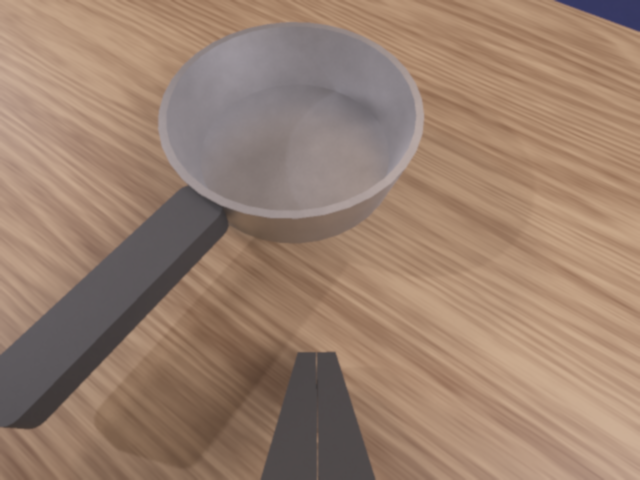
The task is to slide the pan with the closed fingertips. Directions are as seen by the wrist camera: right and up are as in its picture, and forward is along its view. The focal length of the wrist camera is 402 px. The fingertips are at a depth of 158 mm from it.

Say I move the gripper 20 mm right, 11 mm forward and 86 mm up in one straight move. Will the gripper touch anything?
Yes

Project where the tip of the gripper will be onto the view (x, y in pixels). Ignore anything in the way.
(364, 152)
